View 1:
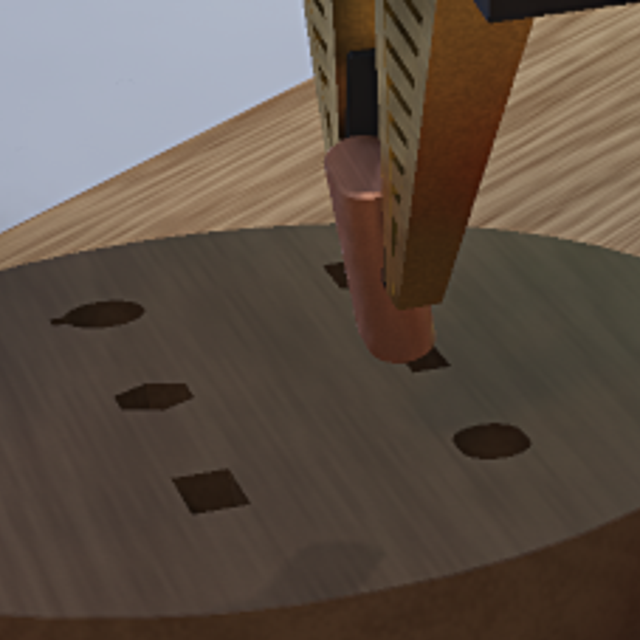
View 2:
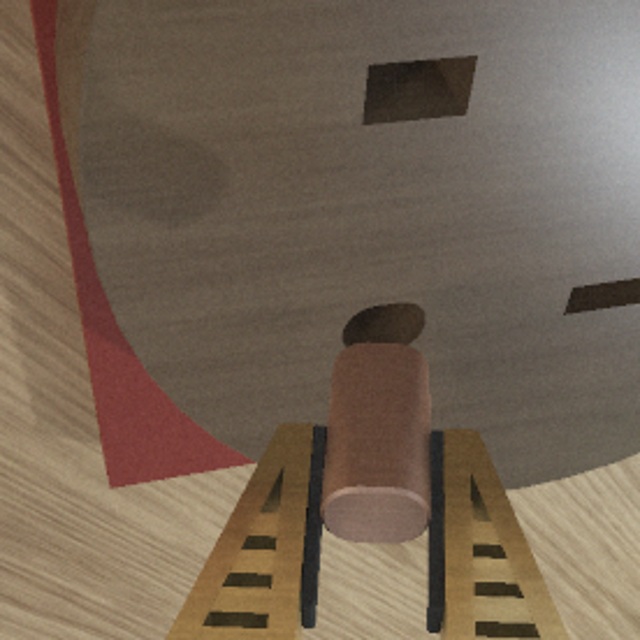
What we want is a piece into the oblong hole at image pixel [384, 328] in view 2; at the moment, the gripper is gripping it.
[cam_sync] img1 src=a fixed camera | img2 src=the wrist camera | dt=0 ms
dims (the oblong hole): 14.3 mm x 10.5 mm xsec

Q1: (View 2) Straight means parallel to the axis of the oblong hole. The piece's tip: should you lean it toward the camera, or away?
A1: toward
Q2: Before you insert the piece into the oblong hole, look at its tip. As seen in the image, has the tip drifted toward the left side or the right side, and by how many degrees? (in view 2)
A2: The right side, 15 degrees
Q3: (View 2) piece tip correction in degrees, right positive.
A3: -15
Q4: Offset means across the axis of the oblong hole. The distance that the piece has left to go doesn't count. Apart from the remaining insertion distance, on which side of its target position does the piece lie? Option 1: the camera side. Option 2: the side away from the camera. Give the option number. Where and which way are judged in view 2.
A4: 1
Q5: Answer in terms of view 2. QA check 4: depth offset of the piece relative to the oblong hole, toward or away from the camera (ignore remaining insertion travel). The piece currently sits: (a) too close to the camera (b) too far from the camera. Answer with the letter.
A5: a
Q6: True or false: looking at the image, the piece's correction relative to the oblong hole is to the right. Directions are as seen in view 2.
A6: True
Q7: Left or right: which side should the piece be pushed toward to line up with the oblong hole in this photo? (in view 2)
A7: right
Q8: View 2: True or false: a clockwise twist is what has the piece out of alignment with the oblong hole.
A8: False
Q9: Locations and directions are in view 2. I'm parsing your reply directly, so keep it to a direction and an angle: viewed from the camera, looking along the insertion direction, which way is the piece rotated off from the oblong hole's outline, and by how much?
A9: counterclockwise 3°
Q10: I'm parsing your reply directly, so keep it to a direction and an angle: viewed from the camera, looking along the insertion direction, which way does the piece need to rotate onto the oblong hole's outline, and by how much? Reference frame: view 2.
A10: clockwise 3°
